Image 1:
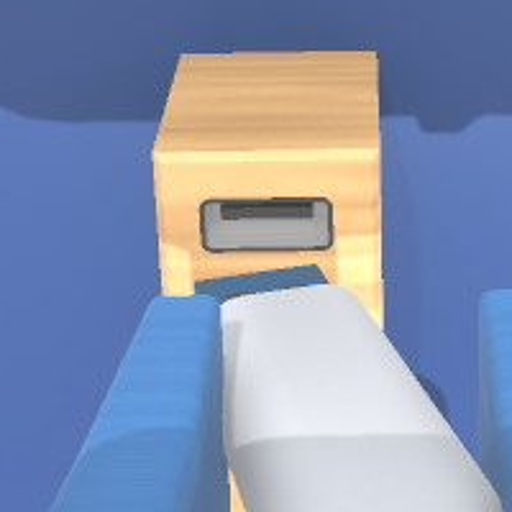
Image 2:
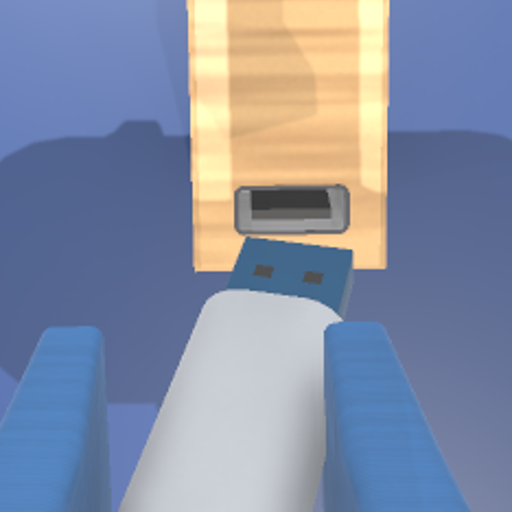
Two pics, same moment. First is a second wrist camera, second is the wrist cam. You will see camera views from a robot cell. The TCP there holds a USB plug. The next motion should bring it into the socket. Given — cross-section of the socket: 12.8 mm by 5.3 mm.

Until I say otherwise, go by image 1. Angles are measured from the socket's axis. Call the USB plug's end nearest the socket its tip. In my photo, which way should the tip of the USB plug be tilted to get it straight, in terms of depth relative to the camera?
Toward the camera
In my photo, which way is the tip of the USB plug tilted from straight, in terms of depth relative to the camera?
Away from the camera
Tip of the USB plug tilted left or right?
Left
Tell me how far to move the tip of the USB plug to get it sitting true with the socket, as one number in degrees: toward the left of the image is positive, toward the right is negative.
-13.3°
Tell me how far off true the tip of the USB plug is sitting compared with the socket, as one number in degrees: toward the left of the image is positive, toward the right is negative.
13.3°
